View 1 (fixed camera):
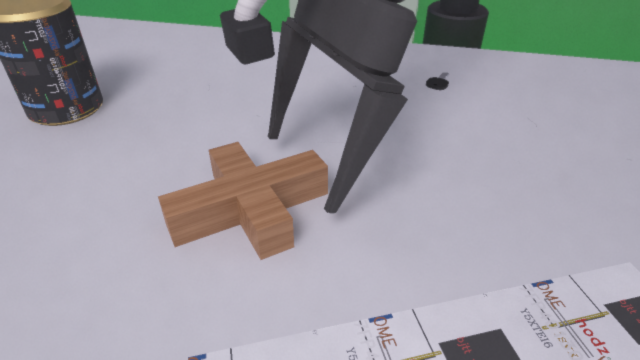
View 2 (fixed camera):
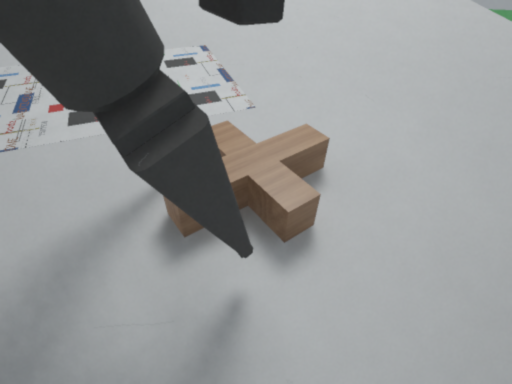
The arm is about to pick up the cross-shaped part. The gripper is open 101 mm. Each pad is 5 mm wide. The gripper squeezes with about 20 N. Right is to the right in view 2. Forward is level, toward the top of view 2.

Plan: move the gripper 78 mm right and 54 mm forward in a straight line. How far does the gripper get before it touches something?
About 27 mm
